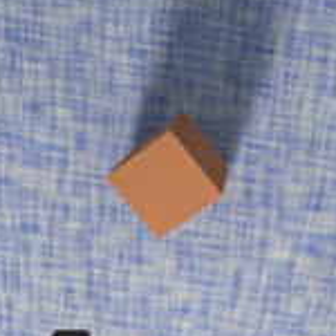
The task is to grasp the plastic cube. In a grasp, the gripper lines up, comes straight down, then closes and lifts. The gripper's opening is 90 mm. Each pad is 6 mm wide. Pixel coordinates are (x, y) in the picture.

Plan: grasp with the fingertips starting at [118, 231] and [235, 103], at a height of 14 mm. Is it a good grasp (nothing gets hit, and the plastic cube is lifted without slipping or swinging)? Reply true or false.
true
